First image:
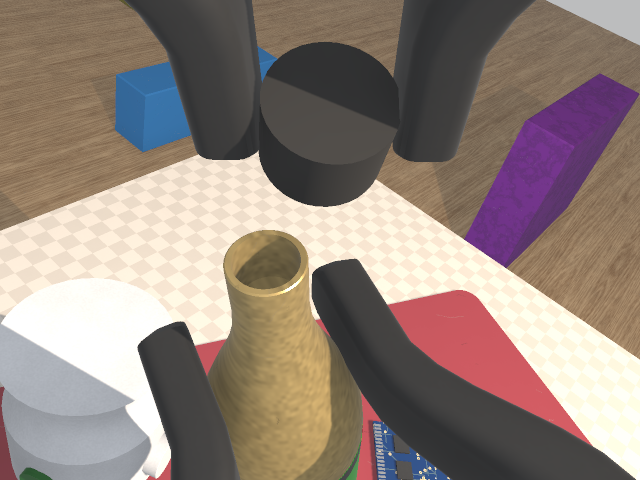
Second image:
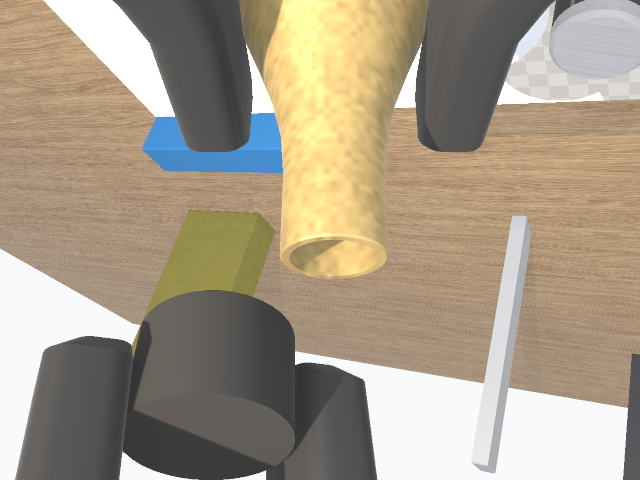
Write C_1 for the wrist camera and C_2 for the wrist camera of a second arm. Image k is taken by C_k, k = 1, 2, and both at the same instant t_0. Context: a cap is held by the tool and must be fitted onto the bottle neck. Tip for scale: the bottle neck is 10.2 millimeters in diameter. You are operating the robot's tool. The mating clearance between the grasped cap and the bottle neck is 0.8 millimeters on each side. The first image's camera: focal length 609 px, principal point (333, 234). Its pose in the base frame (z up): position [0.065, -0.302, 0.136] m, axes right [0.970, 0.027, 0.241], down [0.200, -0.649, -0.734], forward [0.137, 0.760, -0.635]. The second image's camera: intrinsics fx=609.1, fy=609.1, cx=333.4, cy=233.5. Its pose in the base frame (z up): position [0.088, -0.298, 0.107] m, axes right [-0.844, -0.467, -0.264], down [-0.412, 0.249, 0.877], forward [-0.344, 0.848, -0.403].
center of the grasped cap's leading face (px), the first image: (320, 150)
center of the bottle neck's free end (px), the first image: (265, 260)
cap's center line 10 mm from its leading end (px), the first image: (330, 108)
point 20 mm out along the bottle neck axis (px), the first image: (251, 129)
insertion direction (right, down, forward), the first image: [-0.02, 0.65, 0.76]
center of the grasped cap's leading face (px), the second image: (218, 338)
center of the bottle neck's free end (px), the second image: (334, 259)
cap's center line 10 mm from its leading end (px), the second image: (209, 425)
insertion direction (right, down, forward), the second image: [0.00, -0.90, 0.44]
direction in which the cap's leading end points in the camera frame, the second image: [-0.05, -0.69, 0.72]
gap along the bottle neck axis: 4.7 mm
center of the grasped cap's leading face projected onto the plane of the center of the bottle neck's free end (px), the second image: (222, 296)
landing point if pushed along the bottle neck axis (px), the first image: (320, 177)
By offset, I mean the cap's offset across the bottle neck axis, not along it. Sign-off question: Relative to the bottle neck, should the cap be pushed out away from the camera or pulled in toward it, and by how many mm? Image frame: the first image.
In toward the camera, 13.9 mm
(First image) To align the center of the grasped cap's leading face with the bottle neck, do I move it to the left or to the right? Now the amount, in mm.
left, 7.5 mm
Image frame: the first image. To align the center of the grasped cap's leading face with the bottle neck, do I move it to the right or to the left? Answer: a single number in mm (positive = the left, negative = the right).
7.5
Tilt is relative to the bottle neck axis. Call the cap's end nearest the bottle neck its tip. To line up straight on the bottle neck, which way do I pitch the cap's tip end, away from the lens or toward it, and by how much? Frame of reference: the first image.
Toward the lens, 20°
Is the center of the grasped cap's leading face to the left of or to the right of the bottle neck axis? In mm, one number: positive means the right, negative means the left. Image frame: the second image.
-11.0
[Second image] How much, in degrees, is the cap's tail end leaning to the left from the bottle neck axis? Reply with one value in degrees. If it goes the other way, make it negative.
0
